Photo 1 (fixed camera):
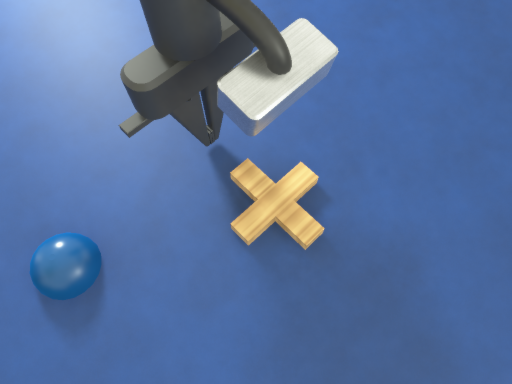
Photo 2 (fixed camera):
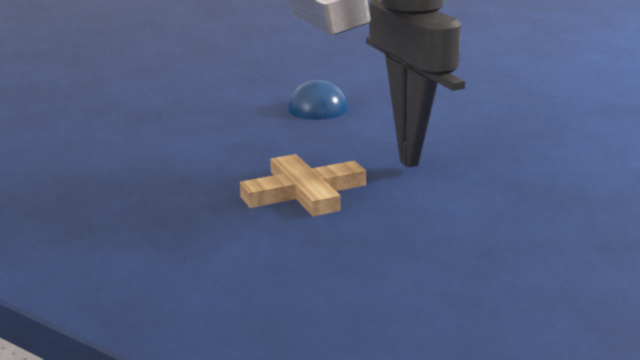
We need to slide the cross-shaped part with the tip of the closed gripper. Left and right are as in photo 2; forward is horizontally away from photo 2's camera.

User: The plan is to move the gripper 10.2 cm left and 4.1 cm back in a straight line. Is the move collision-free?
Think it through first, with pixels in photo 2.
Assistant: Path of the gripper's tip: (409, 164) to (274, 189)
Height above the table: 0.5 cm to 0.5 cm
After 3.7 cm, a finger hits the cross-shaped part at (362, 168).
Answer: No
